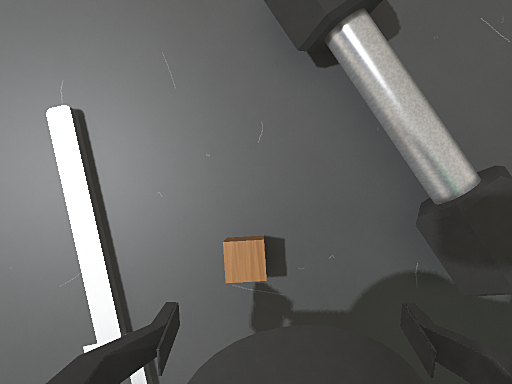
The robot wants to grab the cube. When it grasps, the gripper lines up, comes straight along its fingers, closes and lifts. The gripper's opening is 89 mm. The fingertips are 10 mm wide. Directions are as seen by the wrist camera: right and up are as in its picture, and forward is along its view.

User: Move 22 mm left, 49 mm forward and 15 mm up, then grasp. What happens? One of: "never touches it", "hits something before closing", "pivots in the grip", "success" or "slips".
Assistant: success
